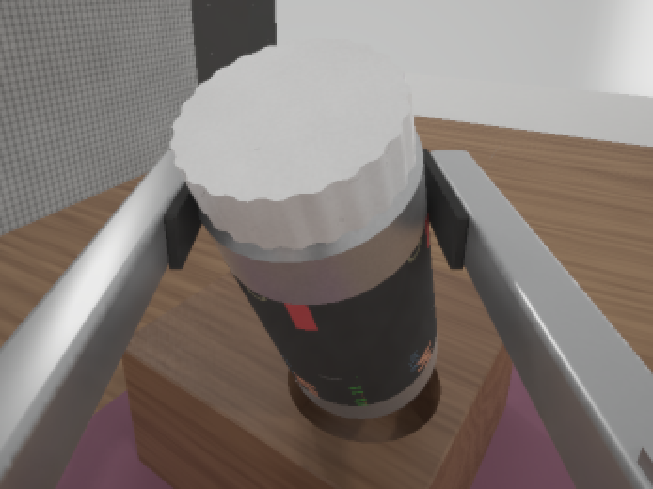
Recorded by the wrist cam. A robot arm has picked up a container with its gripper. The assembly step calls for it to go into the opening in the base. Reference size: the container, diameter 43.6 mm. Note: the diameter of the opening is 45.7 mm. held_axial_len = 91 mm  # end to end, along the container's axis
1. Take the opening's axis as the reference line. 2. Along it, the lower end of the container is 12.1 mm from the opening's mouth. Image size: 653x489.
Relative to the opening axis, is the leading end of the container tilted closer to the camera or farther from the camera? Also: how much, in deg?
26 degrees farther

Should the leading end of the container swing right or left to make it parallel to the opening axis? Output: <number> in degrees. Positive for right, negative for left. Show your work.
Leading end at (362, 342)
50 mm back along its center line: (331, 244)
If it were straight, that would be at (368, 186)
The difference has a component of 32.0 px left
At about 4.14 px/mm, that's 32.0 / 4.14 = 7.7 mm
Its upper end leans asin(7.7 / 50) = 9° that way, so its leading end points right
Answer: -9

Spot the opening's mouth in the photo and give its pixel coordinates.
(363, 377)

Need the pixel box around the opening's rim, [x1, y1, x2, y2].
[287, 327, 441, 442]

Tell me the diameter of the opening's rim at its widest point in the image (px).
154

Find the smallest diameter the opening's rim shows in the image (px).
114

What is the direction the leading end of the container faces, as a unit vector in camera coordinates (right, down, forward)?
[0.20, 0.69, 0.70]

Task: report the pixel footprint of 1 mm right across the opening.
3.3

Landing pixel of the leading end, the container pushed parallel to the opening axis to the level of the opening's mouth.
(360, 374)

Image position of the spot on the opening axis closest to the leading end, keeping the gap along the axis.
(364, 344)
